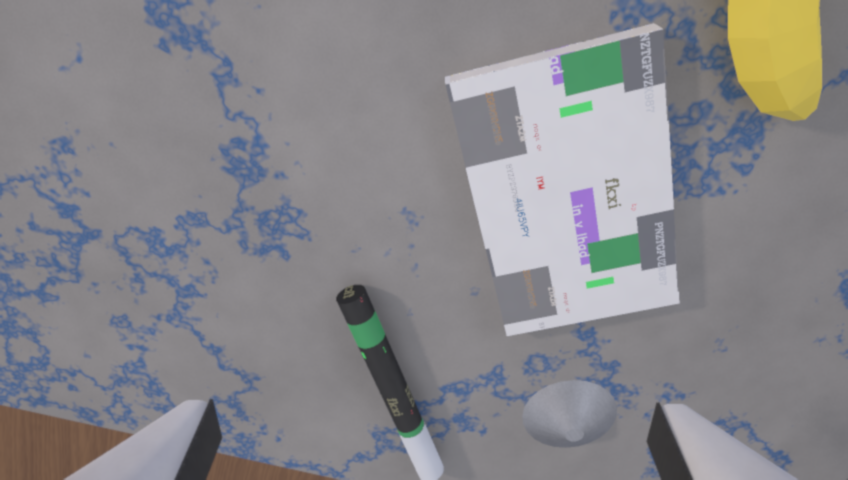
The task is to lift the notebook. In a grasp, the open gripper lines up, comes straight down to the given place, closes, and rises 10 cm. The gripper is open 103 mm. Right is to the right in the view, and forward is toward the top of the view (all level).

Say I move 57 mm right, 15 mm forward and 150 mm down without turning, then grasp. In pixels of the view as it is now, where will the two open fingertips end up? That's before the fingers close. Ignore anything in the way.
(447, 138) and (682, 138)

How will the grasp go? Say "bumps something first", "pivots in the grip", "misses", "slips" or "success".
success

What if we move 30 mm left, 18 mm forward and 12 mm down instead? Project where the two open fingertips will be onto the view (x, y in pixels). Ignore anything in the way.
(98, 324) and (524, 327)

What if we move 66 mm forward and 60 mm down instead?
(245, 73) and (628, 72)

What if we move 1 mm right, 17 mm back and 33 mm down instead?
(265, 376) and (608, 378)

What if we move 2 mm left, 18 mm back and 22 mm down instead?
(245, 403) and (607, 406)

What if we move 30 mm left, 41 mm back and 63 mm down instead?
(210, 365) and (493, 367)

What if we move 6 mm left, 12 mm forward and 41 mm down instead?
(235, 280) and (595, 282)

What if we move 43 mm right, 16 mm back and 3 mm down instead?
(400, 455) and (807, 459)
